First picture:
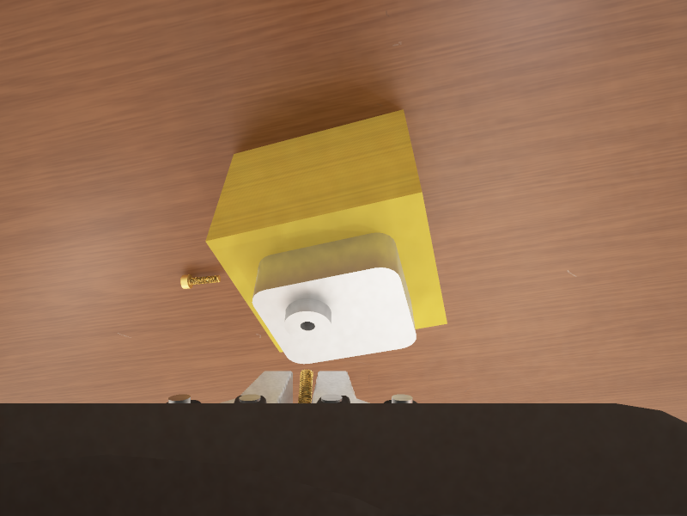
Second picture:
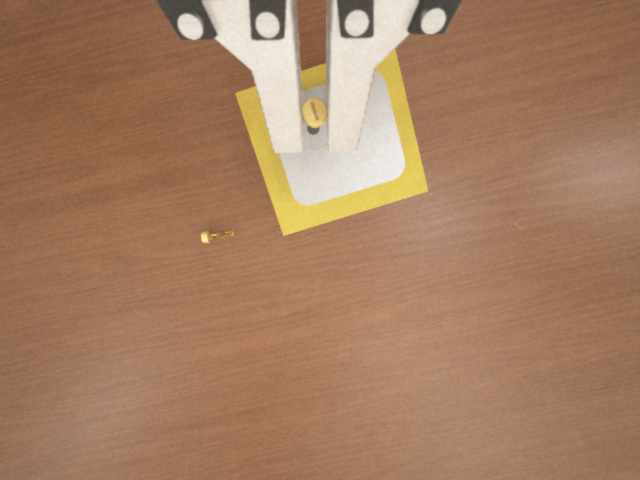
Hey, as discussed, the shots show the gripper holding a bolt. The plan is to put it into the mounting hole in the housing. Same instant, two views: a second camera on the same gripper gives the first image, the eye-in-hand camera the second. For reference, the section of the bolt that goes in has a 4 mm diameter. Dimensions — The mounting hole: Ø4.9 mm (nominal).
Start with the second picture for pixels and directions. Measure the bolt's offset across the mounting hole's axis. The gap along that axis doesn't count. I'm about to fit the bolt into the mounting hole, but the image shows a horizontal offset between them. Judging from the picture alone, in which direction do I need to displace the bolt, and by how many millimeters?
Left, 0.6 mm.
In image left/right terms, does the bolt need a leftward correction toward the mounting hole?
Yes
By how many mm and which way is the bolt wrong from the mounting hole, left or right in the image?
0.6 mm right
